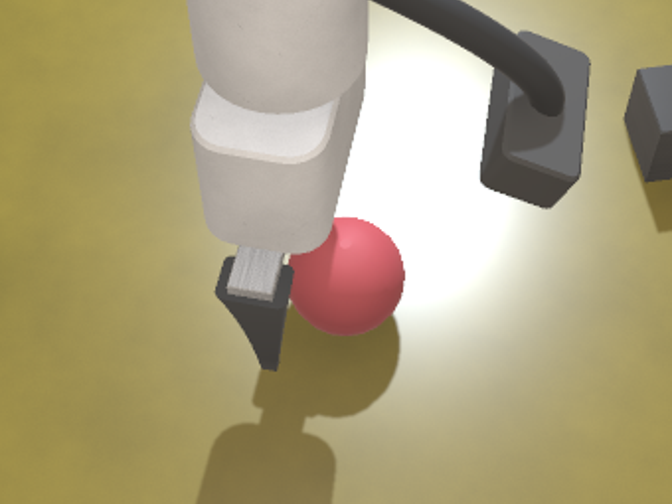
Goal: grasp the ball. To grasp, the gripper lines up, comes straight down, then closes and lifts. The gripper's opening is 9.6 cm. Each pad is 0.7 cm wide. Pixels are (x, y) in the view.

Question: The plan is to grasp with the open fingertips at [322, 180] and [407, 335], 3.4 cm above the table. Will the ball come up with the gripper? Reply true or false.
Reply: true
